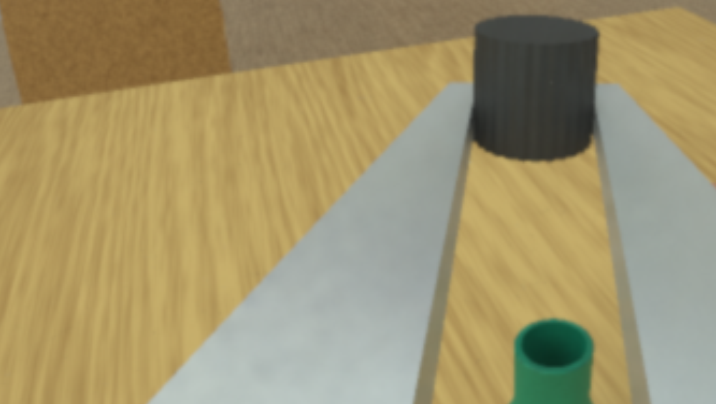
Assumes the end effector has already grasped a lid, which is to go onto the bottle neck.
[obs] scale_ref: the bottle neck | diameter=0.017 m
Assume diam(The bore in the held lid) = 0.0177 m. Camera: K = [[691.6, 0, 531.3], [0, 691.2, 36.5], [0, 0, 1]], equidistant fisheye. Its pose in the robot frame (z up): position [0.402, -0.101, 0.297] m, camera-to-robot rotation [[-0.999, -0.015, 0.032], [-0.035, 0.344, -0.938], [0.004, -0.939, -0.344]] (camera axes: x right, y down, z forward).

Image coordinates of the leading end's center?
(532, 137)

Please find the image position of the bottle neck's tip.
(554, 344)

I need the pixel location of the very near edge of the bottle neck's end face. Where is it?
(554, 373)

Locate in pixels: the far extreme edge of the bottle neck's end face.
(553, 317)

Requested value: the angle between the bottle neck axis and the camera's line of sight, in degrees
44°

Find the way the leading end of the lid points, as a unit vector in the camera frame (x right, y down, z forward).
[-0.04, 0.97, 0.24]

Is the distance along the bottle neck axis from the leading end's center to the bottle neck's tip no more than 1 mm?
no

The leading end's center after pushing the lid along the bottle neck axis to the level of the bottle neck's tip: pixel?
(531, 301)

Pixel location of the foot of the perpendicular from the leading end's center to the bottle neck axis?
(558, 175)

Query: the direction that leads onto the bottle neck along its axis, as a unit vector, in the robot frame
[0.00, 0.00, -1.00]

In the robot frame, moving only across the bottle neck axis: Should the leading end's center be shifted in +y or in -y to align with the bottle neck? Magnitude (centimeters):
+y, 1.38 cm

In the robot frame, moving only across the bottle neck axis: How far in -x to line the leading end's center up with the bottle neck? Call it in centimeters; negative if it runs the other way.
0.51

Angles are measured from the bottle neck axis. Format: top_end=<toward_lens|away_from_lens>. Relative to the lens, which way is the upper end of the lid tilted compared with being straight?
top_end=away_from_lens

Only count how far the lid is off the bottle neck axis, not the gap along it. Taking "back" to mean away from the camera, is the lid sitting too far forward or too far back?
too far back

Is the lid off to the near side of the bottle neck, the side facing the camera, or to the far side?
far

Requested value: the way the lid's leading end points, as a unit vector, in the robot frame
[0.03, 0.11, -0.99]

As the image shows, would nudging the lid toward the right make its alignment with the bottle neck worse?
No

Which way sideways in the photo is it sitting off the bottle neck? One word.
left
